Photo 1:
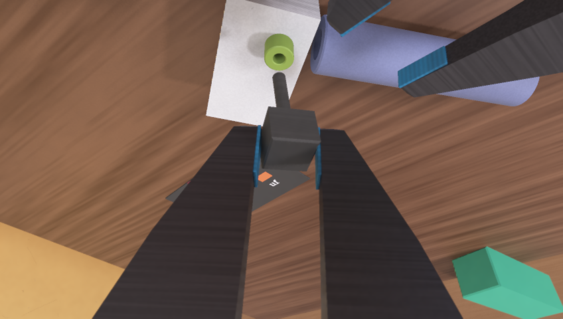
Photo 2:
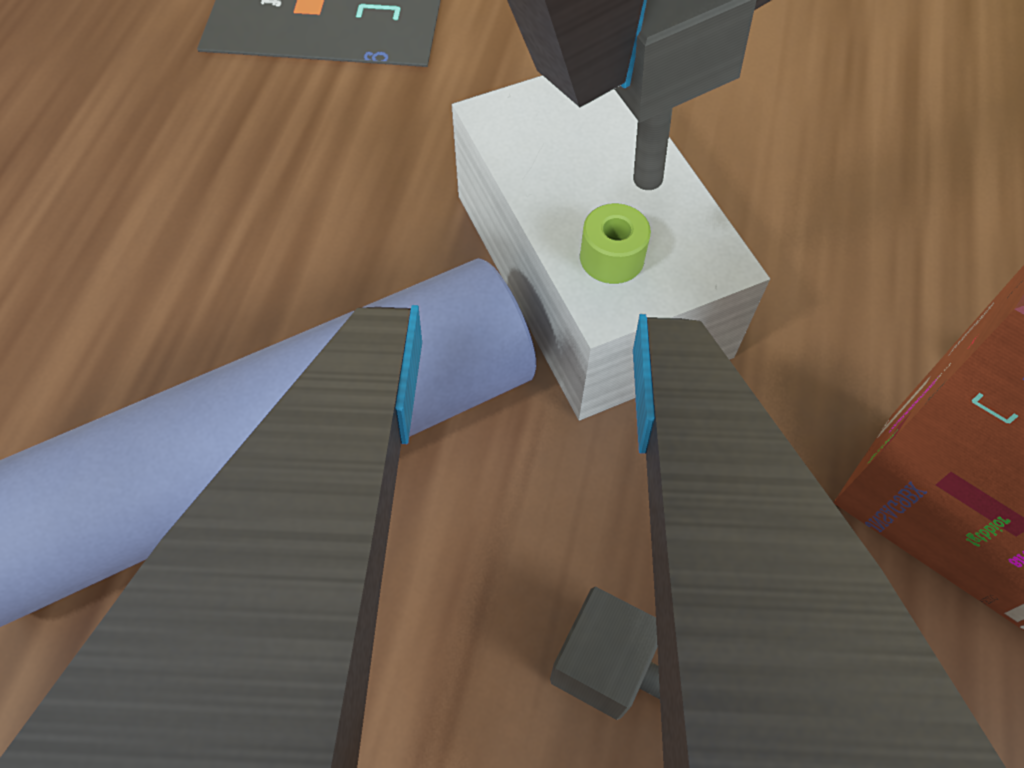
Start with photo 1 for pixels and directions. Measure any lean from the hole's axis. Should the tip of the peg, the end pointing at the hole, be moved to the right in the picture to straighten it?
Yes
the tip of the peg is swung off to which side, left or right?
left
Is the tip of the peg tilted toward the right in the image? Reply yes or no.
no
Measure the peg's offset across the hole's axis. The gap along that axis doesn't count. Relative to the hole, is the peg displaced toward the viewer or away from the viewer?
Toward the viewer
